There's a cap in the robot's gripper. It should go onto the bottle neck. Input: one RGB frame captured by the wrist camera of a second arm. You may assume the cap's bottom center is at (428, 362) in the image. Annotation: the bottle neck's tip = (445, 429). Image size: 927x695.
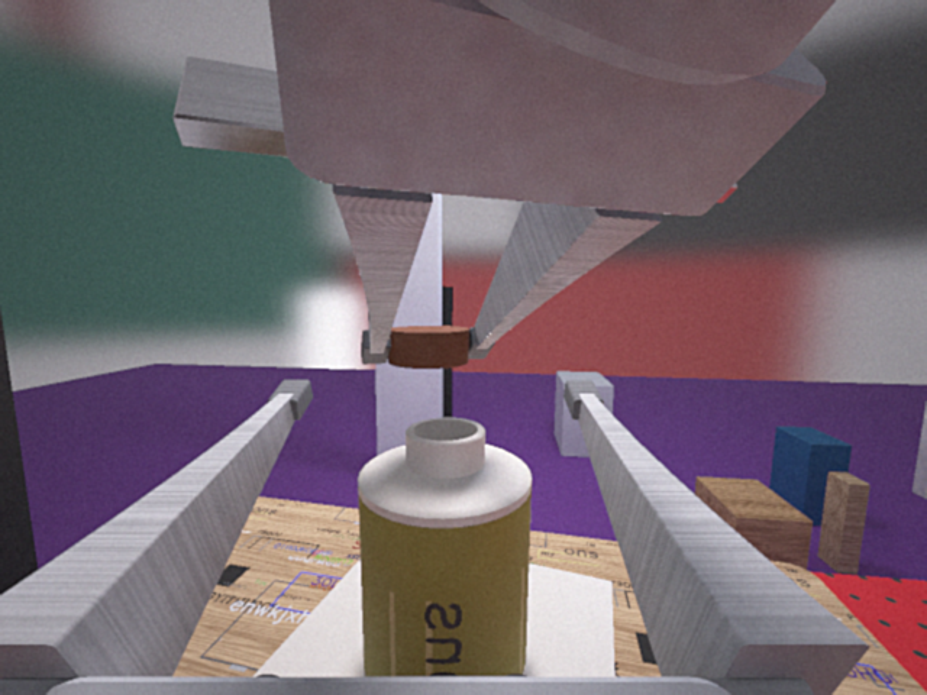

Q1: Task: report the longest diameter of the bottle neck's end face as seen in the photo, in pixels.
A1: 76 px
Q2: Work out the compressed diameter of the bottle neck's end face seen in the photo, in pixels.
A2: 25 px
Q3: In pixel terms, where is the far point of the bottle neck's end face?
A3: (444, 417)
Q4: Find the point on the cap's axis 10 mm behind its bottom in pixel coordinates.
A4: (428, 338)
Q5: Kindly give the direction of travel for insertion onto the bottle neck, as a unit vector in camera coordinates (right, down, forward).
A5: [-0.01, 0.99, 0.13]
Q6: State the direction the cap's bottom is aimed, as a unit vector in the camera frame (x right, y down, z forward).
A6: [-0.01, 0.99, 0.13]
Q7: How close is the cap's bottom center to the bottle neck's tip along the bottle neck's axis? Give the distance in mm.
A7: 21.9 mm
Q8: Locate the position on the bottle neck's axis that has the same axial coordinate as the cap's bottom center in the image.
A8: (445, 372)
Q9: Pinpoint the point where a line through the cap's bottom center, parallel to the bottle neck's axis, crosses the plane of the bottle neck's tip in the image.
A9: (428, 411)
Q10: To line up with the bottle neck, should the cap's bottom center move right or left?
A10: Right
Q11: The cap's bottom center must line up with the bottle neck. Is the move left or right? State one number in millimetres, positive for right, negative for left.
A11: 6.6
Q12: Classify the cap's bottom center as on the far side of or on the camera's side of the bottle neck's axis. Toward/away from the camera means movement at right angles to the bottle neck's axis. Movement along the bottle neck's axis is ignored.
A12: Far side
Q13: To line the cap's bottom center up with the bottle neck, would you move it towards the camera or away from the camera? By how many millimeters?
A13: Towards, 22.9 mm
